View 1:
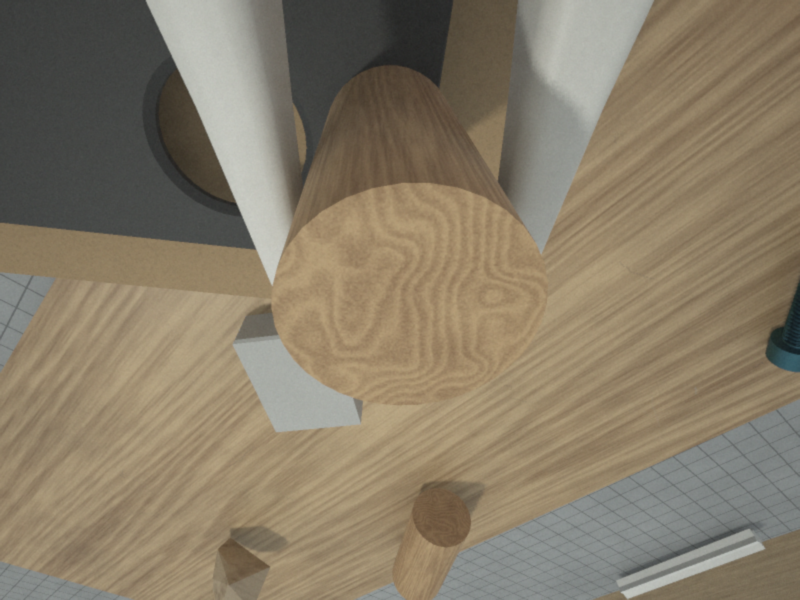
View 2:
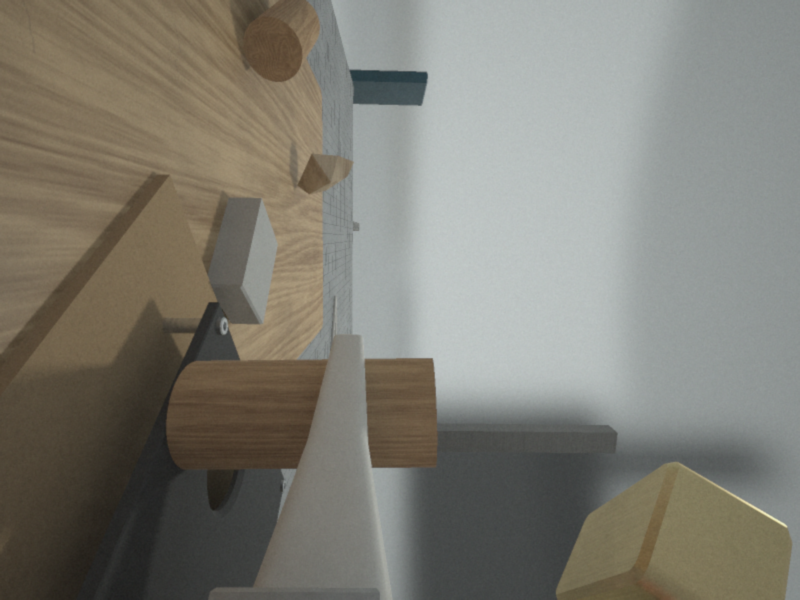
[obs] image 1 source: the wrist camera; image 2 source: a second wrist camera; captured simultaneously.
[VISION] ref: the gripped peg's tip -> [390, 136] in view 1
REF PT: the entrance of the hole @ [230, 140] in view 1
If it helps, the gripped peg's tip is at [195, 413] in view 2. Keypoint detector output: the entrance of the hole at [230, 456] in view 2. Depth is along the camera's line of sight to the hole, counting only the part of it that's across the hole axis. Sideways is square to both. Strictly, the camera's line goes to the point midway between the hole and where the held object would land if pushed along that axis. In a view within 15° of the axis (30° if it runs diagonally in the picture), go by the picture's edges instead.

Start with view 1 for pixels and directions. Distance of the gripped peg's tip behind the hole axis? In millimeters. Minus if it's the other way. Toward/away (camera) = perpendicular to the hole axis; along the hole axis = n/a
-23
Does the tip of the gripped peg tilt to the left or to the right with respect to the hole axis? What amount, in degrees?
Left, 2°
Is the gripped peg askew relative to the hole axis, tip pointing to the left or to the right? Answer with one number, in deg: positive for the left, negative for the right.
2
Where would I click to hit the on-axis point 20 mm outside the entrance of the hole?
[198, 170]
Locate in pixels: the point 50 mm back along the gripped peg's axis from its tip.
[402, 240]
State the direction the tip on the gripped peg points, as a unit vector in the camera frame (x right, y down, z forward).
[-0.05, -0.59, 0.81]
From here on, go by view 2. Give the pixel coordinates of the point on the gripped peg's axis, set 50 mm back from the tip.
[373, 411]
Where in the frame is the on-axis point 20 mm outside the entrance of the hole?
[287, 456]
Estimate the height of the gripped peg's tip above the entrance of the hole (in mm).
1 mm
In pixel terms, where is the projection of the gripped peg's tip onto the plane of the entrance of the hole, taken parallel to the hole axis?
[192, 413]
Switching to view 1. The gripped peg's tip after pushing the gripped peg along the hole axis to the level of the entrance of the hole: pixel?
[390, 135]
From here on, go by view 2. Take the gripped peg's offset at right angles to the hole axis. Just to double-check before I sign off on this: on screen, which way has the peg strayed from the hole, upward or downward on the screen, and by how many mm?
Upward, 12 mm
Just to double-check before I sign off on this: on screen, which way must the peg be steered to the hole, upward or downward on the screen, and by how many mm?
Downward, 12 mm
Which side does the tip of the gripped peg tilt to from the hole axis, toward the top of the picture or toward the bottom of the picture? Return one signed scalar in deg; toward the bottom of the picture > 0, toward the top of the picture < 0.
1
